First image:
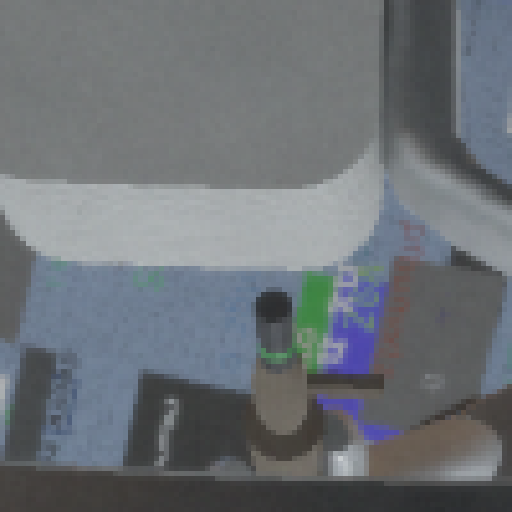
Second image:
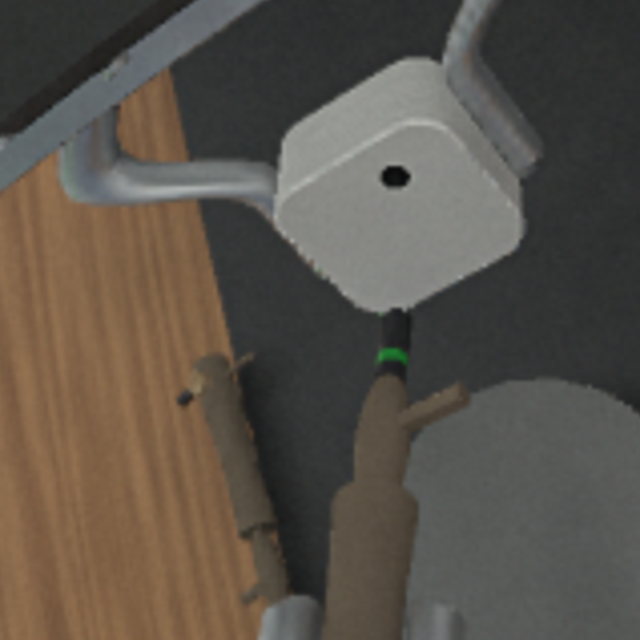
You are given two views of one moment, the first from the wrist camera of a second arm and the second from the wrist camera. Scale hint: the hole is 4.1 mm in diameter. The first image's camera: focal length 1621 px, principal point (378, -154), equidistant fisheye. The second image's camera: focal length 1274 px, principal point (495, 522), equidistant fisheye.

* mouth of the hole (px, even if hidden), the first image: (246, 188)
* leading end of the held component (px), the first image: (273, 305)
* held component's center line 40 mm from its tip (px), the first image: (286, 450)
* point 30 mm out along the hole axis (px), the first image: (273, 312)
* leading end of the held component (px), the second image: (397, 319)
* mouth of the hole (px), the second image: (395, 177)
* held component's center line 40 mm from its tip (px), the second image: (368, 580)
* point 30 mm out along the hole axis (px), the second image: (396, 330)
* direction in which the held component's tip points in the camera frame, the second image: [0.02, -0.75, 0.67]
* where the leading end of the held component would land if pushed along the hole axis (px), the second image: (395, 177)
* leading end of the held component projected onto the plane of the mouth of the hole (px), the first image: (247, 187)

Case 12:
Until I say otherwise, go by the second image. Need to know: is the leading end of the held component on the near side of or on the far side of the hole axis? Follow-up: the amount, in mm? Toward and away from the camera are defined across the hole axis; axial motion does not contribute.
0.0 mm

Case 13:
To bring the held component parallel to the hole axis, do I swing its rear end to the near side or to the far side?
far side

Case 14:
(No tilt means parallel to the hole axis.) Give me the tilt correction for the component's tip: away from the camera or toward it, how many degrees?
Toward the camera, 4°

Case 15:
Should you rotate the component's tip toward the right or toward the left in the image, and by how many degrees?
Toward the left, 5°

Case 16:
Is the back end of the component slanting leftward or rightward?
It slants leftward.
